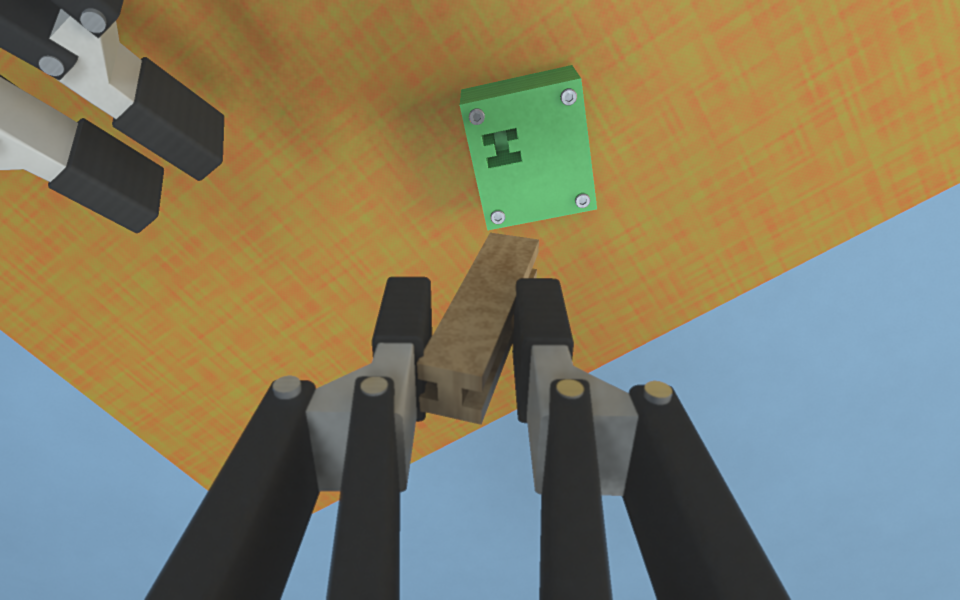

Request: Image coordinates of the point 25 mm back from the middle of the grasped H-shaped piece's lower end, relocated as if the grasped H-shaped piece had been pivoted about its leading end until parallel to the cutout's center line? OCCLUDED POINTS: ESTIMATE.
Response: x=518, y=306

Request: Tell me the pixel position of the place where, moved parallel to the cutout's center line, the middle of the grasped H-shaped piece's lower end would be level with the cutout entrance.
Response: x=502, y=153

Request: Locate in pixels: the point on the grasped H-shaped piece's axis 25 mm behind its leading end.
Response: x=488, y=310

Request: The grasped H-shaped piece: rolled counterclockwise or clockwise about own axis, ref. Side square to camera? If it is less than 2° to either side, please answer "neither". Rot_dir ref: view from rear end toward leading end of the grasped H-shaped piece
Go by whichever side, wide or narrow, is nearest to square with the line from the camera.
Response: counterclockwise

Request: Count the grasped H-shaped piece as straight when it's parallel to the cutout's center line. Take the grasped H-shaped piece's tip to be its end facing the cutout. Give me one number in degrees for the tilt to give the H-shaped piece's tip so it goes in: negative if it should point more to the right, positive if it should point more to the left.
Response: +17°

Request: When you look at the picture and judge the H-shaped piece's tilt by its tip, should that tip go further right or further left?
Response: The tip should go further left.

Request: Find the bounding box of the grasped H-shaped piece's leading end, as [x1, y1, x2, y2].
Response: [489, 232, 538, 281]

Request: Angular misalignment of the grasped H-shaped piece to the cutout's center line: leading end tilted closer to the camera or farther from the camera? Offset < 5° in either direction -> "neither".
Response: neither

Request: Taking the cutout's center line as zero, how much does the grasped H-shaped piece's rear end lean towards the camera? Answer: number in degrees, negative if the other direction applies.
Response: -2

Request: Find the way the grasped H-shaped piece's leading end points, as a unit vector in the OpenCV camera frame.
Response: [0.29, -0.55, 0.78]

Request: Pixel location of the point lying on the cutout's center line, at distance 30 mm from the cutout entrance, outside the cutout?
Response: x=504, y=175

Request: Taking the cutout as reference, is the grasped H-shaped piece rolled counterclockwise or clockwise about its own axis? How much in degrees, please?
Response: 13° clockwise

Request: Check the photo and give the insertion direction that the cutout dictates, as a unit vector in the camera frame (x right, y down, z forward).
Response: [0.01, -0.51, 0.86]

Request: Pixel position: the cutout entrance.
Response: x=501, y=148

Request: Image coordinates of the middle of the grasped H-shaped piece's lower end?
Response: x=513, y=257

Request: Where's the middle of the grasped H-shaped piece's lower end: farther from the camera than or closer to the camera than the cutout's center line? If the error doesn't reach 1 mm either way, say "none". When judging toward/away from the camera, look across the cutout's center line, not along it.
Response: farther

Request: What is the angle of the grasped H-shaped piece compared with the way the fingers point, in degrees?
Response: 17
